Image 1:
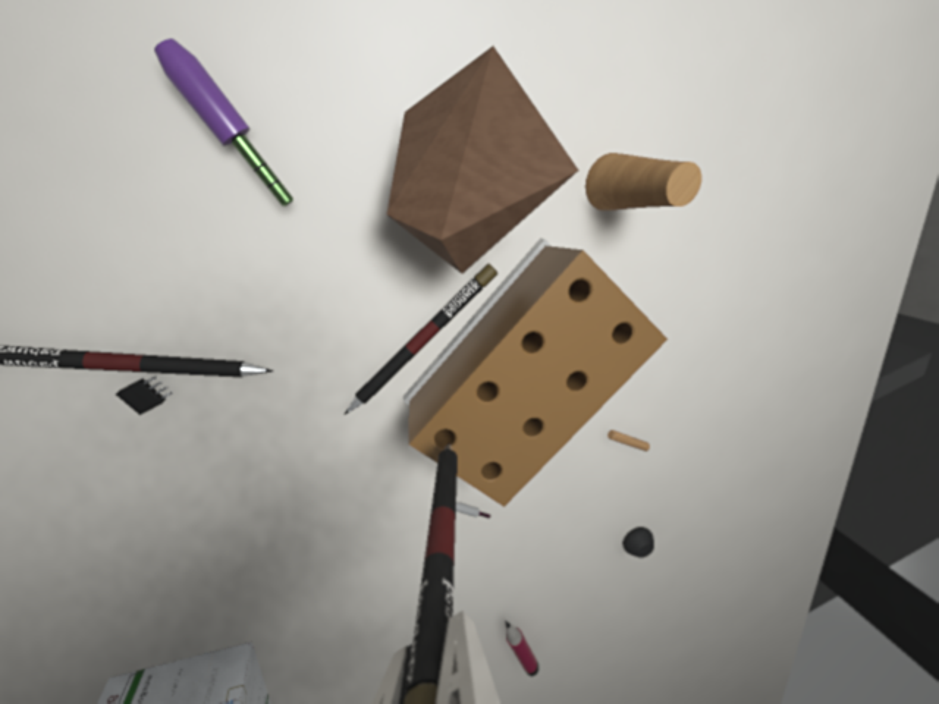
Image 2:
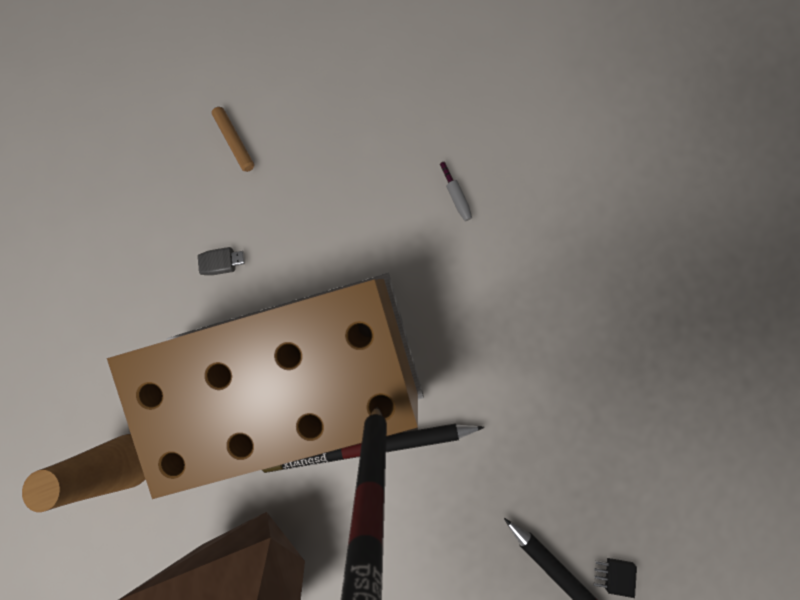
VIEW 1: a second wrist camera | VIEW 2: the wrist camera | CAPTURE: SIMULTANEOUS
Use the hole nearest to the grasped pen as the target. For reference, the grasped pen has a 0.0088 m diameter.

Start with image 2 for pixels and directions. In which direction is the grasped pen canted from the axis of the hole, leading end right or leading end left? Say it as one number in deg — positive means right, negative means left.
-6

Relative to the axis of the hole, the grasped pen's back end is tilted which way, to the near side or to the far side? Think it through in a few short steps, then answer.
Leading end at (376, 407)
50 mm back along its center line: (370, 482)
If it were straight, that would be at (360, 457)
The difference has a component of 21.4 px to the far side
At about 3.21 px/mm, that's 21.4 / 3.21 = 6.7 mm
Its back end leans asin(6.7 / 50) = 8° that way, so its leading end points to the near side
Answer: Far side

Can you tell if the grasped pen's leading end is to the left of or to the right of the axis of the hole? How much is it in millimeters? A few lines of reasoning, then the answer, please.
Leading end at (376, 407), hole at (380, 407)
Gap along the axis ≈ 3.7 mm
Pushed straight in, it lands at (377, 405)
Its miss has a component of 3.8 px left
Scale that way ≈ 2.36 px/mm
Offset = 3.8 / 2.36 = 1.6 mm
Answer: 1.6 mm left
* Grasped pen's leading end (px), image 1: (449, 443)
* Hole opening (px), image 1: (445, 439)
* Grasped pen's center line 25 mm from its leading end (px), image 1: (446, 470)
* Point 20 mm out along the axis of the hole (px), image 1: (448, 463)
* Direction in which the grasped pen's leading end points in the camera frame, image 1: [-0.01, -0.21, 0.98]
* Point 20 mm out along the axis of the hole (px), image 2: (376, 423)
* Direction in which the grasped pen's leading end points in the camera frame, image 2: [-0.01, -0.21, 0.98]
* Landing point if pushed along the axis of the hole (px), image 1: (448, 439)

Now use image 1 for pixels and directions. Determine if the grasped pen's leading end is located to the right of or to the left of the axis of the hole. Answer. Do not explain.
Right

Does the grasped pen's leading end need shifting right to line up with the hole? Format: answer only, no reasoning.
No
